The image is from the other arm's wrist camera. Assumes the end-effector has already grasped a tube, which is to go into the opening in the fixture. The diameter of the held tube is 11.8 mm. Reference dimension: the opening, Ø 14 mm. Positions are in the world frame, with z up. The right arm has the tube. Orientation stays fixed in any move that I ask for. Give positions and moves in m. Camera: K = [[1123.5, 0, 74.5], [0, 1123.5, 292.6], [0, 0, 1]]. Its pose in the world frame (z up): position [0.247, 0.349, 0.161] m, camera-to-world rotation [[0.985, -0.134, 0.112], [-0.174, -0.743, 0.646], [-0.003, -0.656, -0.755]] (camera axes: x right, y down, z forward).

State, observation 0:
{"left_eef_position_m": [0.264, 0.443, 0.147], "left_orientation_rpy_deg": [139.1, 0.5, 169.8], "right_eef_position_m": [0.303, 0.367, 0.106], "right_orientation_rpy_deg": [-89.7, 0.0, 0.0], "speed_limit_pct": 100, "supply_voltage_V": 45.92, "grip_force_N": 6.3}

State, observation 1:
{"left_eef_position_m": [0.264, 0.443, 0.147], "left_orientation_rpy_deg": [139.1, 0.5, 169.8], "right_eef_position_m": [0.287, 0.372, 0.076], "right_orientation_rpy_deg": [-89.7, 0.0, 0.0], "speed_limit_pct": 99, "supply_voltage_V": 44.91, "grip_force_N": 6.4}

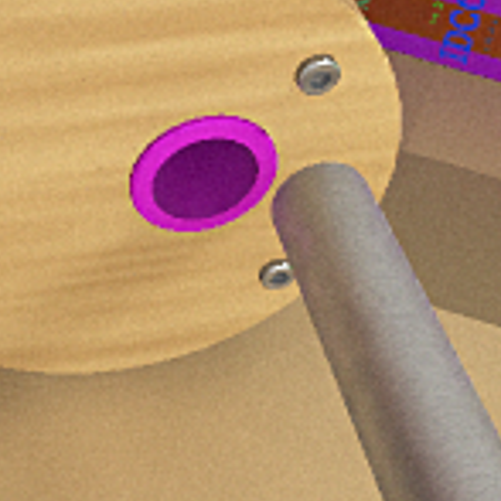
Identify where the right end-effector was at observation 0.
[0.303, 0.367, 0.106]
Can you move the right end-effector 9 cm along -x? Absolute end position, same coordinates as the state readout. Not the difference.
[0.197, 0.372, 0.076]
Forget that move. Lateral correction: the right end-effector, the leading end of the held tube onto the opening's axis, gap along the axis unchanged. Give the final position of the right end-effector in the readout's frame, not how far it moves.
[0.276, 0.372, 0.071]
